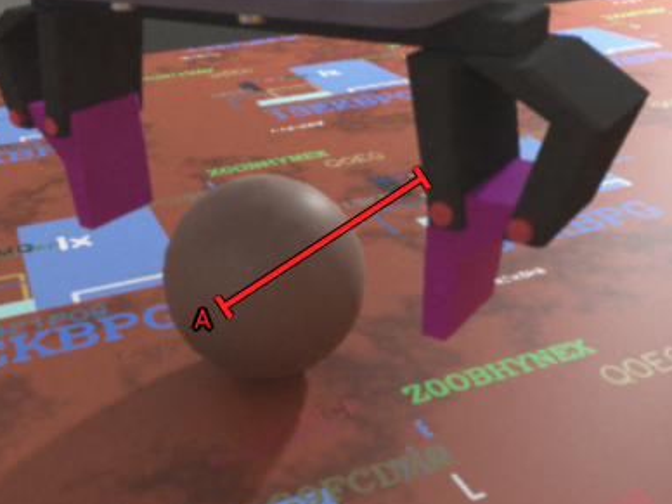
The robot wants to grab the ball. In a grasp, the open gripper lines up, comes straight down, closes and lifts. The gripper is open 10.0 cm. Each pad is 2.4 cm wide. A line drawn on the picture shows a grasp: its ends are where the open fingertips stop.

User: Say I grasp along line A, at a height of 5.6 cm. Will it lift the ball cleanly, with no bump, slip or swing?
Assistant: No
